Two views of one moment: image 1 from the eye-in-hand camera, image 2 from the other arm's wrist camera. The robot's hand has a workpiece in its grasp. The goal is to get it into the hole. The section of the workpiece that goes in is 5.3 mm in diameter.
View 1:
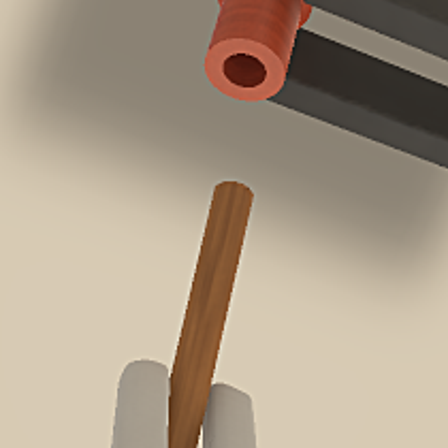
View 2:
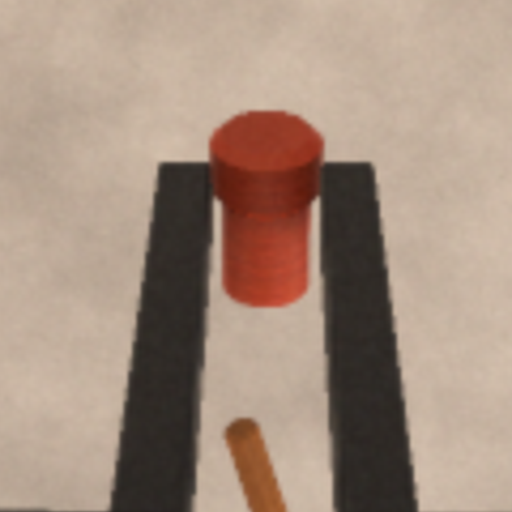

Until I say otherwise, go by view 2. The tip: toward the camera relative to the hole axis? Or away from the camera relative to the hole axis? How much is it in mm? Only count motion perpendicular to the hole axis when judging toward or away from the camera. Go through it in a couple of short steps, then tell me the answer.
View 2: tip at [239, 426], hole at [265, 282]
View 1: tip at [235, 187], hole at [244, 70]
Let g be the gap along the axis, d the offset away from view 2's camera, and s the offset to the right in view 2
s ≈ -3.6 mm
In view 2 it looks 20.8 mm out along the axis: 0.82 g - 0.57 d - 0.01 s = 20.8
In view 1 it looks 3.0 mm across the axis (right is positive): -0.98 d - 0.18 s = 3.0
Solving: g = 23.7 mm, d = -2.4 mm
=> Toward, 2.4 mm

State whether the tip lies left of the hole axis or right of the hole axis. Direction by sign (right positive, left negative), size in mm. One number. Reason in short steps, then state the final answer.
Tip at [239, 426], hole at [265, 282]
Gap along the axis ≈ 23.8 mm
Pushed straight in, it lands at [239, 292]
Its miss has a component of 26.0 px left
Scale that way ≈ 7.24 px/mm
Offset = 26.0 / 7.24 = 3.6 mm
=> -3.6

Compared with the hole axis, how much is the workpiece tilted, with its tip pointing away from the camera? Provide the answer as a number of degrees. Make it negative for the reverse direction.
+5
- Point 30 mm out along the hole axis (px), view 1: [199, 232]
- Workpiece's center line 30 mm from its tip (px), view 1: [184, 407]
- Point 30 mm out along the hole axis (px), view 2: [264, 448]
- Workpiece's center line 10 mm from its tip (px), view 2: [258, 480]
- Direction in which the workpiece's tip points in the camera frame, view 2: [-0.27, -0.88, -0.40]
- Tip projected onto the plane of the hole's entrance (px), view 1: [268, 61]

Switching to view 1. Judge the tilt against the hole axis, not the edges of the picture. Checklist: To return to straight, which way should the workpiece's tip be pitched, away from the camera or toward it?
The tip should be pitched 16° away from the camera.

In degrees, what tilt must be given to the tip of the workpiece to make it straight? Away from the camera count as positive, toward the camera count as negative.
+16°
